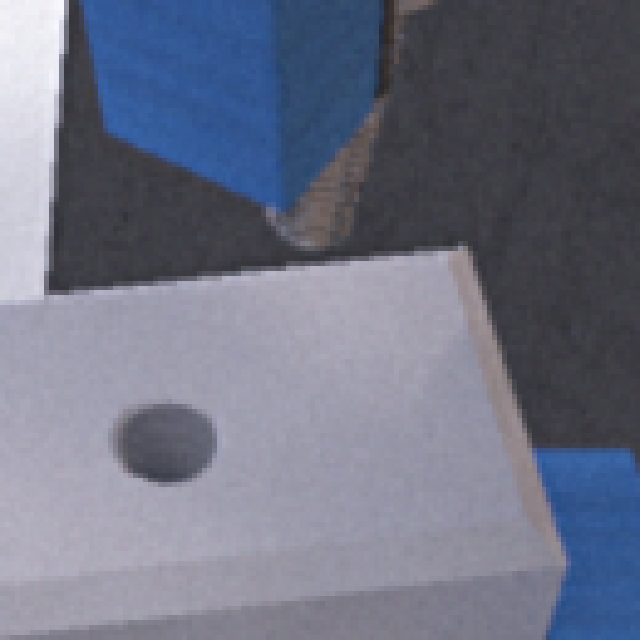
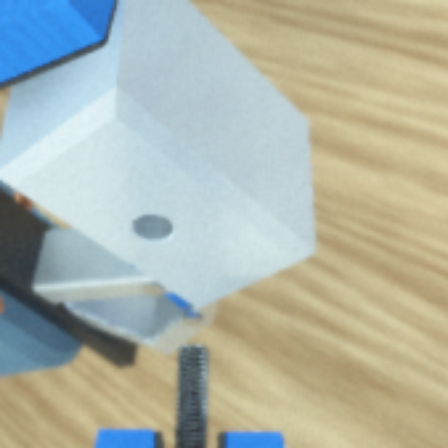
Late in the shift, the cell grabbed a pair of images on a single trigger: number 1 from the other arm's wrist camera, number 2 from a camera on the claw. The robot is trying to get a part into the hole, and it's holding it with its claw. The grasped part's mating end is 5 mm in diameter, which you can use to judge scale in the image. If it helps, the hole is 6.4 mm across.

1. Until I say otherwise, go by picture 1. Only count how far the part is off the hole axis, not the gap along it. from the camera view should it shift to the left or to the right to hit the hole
to the left
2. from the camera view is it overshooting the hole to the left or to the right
to the right
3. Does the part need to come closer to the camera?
Yes.
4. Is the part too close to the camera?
No.
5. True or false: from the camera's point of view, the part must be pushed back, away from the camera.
False
